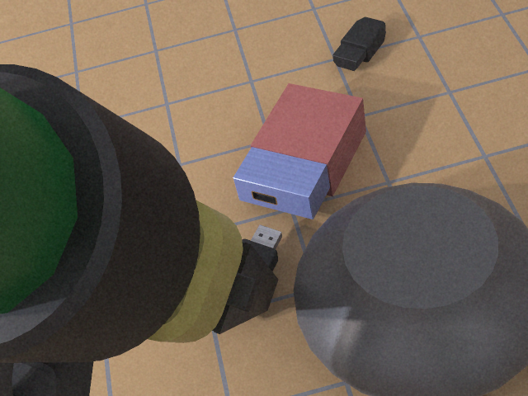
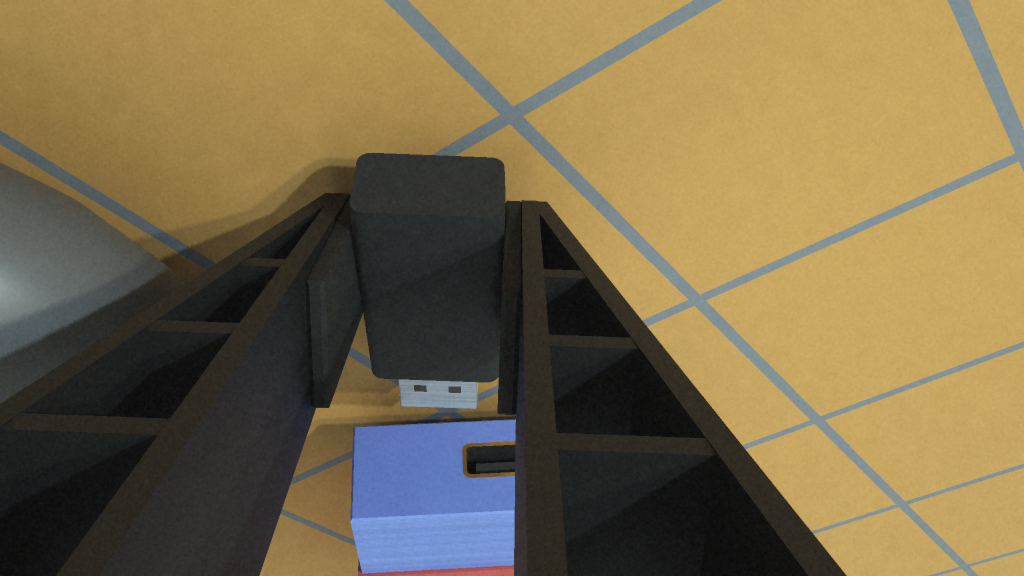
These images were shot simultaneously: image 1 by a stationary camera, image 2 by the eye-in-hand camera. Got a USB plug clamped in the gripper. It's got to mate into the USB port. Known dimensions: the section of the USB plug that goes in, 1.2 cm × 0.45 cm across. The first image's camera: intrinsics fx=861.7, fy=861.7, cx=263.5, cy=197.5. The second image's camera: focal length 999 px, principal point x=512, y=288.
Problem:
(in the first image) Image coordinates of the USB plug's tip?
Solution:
x=271, y=230
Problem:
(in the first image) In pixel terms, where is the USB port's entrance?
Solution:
x=264, y=197
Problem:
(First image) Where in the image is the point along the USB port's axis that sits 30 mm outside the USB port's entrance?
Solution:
x=238, y=243
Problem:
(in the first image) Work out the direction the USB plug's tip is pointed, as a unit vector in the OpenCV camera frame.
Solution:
[0.42, -0.73, 0.54]
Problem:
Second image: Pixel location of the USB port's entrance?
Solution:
x=504, y=458
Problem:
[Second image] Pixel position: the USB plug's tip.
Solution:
x=439, y=396
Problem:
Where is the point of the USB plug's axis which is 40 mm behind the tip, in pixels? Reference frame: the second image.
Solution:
x=430, y=229
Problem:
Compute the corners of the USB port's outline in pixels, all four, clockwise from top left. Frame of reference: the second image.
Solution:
x=466, y=447, x=539, y=443, x=542, y=470, x=467, y=474
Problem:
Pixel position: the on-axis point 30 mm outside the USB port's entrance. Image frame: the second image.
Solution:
x=508, y=360
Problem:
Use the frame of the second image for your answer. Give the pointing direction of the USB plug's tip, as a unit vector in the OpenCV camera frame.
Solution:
[-0.03, 0.61, 0.79]
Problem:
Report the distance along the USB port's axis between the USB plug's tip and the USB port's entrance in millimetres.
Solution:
15.7 mm
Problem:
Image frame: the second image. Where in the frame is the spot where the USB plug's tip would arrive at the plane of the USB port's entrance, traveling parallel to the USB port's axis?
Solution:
x=442, y=444
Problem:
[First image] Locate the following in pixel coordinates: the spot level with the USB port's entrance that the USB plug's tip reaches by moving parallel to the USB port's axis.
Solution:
x=284, y=207
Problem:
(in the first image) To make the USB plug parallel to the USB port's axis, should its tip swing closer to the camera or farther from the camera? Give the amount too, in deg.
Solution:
0.0°
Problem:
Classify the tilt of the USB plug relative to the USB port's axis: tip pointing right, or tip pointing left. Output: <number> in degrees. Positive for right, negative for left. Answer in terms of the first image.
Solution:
0.0
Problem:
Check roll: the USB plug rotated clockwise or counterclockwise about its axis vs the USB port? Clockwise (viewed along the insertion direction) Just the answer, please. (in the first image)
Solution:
Clockwise
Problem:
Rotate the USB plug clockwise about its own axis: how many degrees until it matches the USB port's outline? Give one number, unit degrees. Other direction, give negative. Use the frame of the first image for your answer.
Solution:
-5.4
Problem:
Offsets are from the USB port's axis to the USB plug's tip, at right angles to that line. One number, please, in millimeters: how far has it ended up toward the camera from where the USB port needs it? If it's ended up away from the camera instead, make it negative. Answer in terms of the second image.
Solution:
-2.9 mm
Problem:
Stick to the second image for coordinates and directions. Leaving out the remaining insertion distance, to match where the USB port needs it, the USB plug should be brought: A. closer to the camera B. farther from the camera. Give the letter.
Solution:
A
